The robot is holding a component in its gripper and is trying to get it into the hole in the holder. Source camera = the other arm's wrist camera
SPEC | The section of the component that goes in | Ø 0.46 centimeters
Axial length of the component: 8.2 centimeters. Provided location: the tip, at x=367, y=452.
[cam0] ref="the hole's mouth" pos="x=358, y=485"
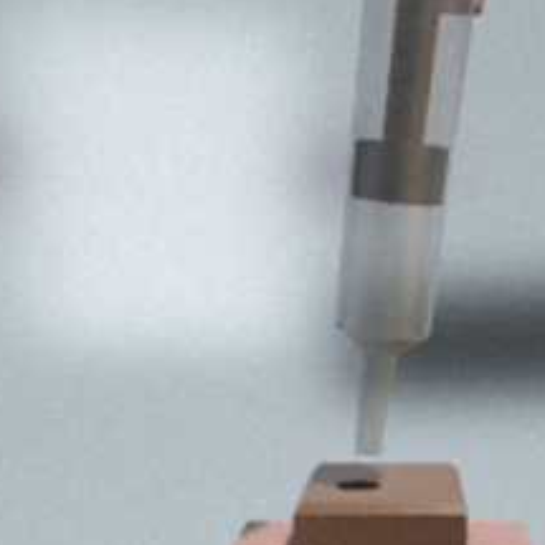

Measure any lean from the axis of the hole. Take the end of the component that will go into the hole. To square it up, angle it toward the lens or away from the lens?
Toward the lens

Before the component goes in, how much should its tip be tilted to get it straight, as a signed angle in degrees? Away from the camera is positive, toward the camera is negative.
-7.4°

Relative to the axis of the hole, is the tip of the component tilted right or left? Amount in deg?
6.3° left

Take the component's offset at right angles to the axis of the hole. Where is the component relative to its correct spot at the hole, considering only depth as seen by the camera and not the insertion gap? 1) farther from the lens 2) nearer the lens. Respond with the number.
1
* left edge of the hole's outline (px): x=335, y=486
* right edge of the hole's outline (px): x=381, y=485
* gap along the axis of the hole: 4.1 mm
